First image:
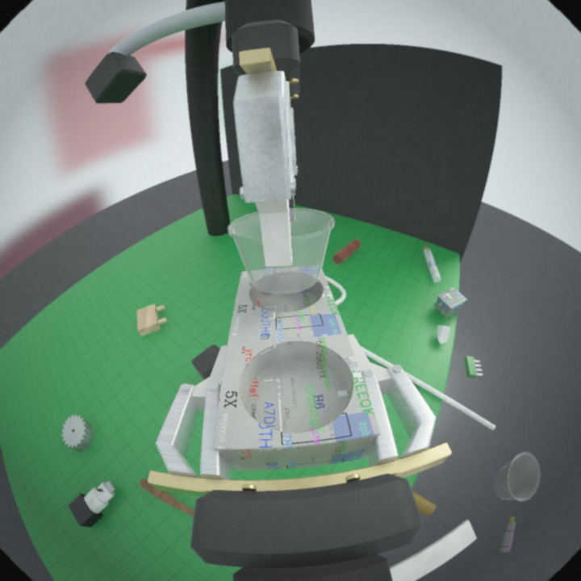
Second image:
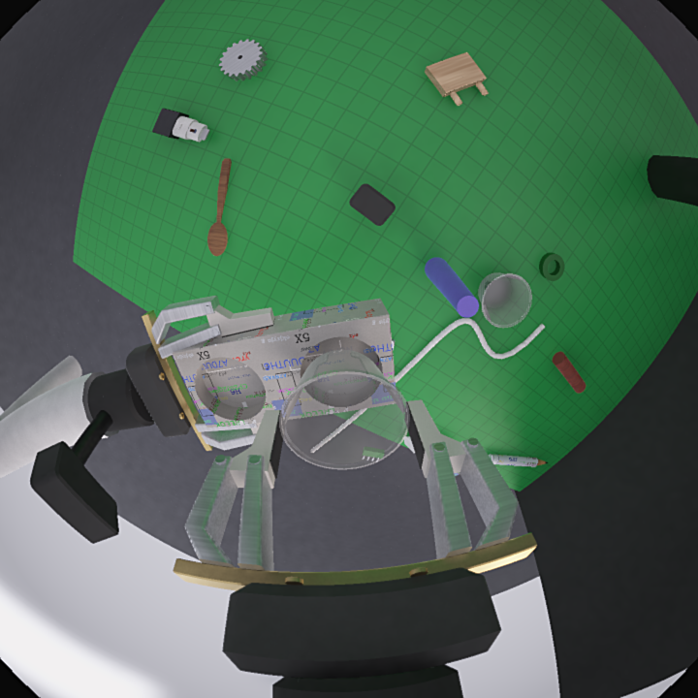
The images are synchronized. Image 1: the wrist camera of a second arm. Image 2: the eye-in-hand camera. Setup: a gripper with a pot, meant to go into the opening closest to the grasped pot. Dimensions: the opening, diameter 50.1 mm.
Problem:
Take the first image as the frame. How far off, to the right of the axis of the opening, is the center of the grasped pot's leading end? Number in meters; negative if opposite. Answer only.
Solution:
0.0000
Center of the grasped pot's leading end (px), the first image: (284, 275)
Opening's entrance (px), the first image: (286, 289)
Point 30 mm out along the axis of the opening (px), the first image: (282, 247)
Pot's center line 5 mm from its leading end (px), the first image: (284, 268)
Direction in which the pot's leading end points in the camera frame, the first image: [0.06, 0.84, 0.54]
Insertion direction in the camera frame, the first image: [0.06, 0.84, 0.54]
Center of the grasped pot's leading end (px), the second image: (342, 384)
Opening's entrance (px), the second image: (341, 374)
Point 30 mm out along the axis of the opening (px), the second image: (343, 405)
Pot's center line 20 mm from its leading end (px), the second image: (343, 406)
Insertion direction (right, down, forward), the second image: [-0.06, -0.45, 0.89]
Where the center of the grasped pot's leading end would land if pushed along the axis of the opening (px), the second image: (341, 374)
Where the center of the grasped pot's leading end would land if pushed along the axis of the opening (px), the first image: (286, 289)
